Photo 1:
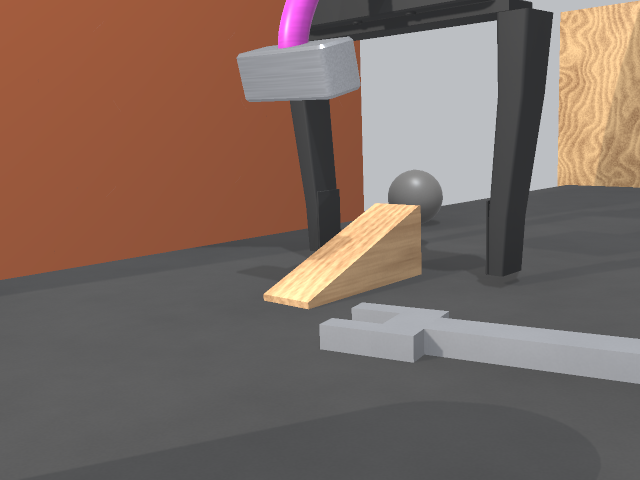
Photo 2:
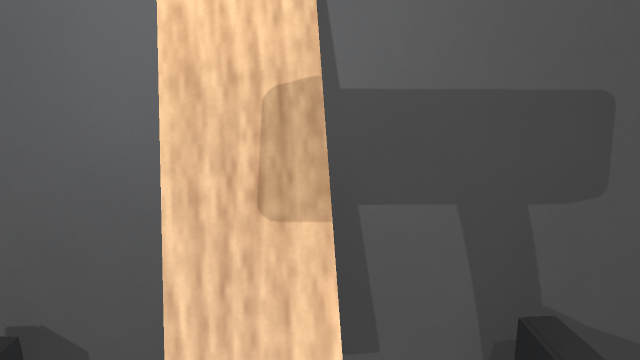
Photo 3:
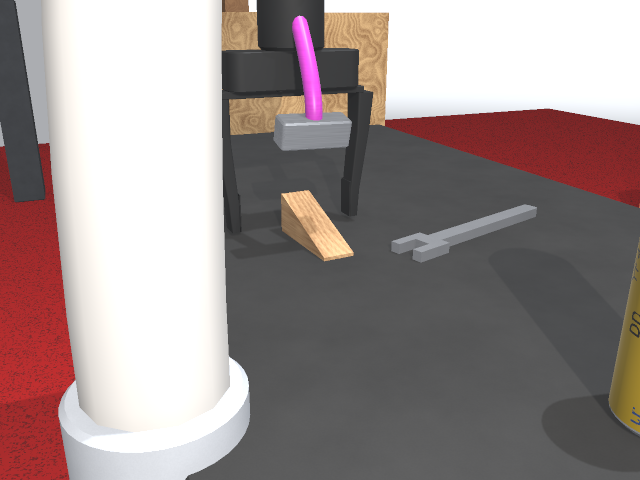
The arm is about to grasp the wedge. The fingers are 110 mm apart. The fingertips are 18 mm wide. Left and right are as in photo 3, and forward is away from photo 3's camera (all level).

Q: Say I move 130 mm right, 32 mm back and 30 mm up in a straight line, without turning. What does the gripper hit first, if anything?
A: The wedge
